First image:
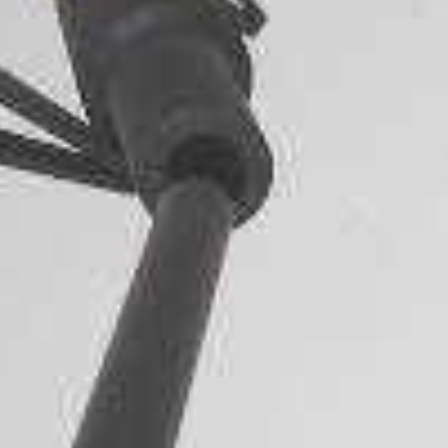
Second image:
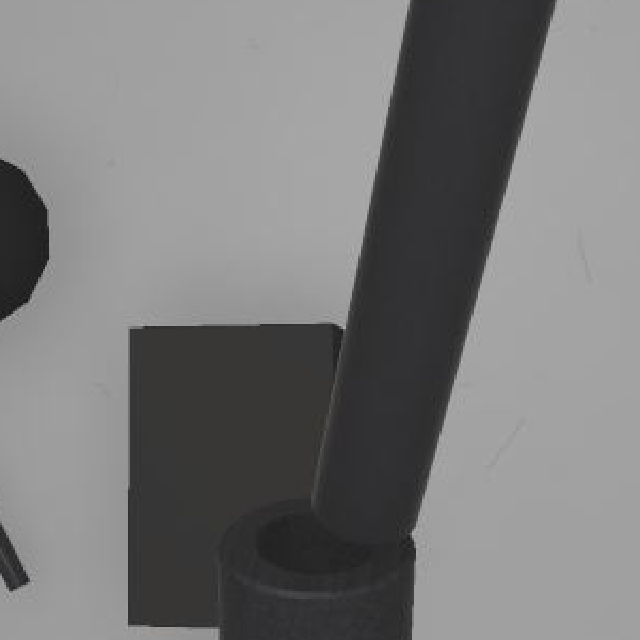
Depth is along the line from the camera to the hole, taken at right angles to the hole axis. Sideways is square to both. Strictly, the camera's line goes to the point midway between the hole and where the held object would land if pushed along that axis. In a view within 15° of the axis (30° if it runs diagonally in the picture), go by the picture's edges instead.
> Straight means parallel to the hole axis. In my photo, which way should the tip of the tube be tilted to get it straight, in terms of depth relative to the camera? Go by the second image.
Toward the camera
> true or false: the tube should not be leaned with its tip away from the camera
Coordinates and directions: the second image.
true
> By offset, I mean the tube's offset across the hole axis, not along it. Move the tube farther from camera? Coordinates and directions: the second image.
No
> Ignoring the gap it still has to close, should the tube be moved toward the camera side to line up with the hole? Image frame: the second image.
Yes
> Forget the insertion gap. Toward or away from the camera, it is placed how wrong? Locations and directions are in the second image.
Too far away from the camera
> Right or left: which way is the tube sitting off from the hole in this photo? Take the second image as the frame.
right
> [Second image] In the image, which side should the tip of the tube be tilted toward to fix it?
Right
